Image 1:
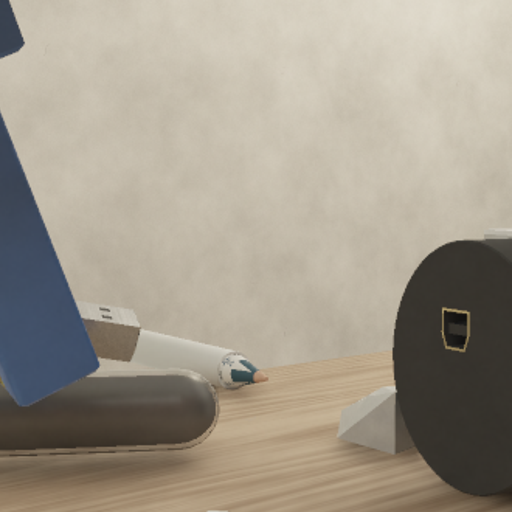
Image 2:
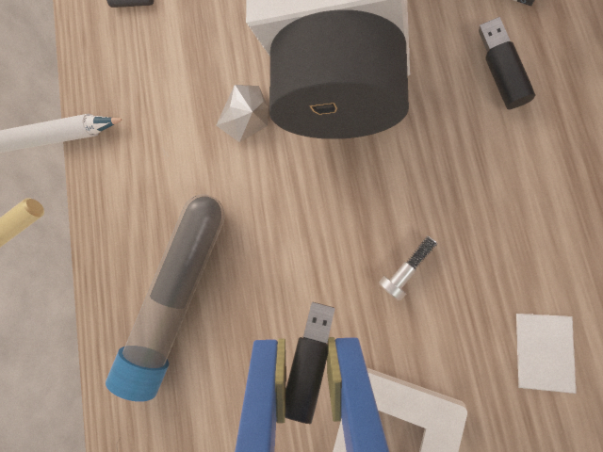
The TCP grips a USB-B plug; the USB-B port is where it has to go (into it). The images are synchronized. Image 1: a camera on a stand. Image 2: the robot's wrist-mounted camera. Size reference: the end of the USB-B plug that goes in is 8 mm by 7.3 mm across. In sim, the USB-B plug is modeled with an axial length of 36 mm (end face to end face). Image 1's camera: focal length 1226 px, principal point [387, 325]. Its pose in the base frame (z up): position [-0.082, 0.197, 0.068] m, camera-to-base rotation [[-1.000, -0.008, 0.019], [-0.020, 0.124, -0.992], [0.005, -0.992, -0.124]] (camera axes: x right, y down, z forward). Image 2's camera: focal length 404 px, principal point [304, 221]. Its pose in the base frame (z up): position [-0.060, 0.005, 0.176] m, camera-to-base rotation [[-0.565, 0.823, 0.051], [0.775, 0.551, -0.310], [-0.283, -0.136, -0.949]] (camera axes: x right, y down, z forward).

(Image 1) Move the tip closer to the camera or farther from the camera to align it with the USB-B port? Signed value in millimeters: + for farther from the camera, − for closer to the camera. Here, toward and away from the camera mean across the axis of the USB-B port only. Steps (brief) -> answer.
Image 1: tip at [133, 337], USB-B port at [455, 329]
Image 2: tip at [322, 305], USB-B port at [324, 109]
Let g be the gap along the axis, d the offset away from image 1's camera, and s the offset downward in image 1
s ≈ -3.7 mm
In image 1 it looks 56.9 mm out along the axis: 0.79 g + 0.61 d + 0.01 s = 56.9
In image 2 it looks -1.1 mm across the axis (right is positive): -0.93 d + 0.38 s = -1.1
Solving: g = 72.3 mm, d = -0.3 mm
So: 0.3
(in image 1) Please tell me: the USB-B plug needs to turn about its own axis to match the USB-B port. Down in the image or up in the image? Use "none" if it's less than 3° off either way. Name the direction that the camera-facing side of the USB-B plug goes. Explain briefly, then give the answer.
Across its tip, its midline runs from [128, 355] to [138, 318]
Matched to the USB-B port, that would run from [129, 357] to [136, 317]
So it's rolled about 17° down in the image
So: up
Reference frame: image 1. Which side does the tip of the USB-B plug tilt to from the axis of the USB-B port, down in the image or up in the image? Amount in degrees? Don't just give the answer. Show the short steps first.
Tip at [133, 337]
10 mm back along its center line: [76, 328]
If it were straight, that would be at [78, 341]
The difference has a component of 13.1 px up in the image
At about 5.77 px/mm, that's 13.1 / 5.77 = 2.3 mm
Its tail end leans asin(2.3 / 10) = 13° that way, so its tip points down in the image
So: down, 13°
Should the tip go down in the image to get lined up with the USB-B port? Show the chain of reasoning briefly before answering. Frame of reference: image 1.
Tip at [133, 337], USB-B port at [455, 329]
Gap along the axis ≈ 72.3 mm
Pushed straight in, it lands at [454, 312]
Its miss has a component of 17.3 px up in the image
Scale that way ≈ 4.74 px/mm
Offset = 17.3 / 4.74 = 3.6 mm
So: yes
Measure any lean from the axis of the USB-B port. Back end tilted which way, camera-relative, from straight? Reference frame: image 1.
Away from the camera.
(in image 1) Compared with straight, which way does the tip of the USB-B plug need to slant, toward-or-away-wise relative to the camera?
Away from the camera
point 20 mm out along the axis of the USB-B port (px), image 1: [377, 336]
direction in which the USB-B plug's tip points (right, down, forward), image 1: [0.90, 0.16, 0.41]
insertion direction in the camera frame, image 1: [0.82, -0.07, 0.57]
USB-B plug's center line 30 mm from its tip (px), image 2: [300, 396]
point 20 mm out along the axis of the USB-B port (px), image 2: [324, 160]
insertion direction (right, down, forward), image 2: [0.00, -0.99, 0.14]
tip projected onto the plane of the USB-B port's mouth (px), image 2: [321, 105]
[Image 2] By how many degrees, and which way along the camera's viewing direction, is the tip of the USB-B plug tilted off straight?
9° away from the camera
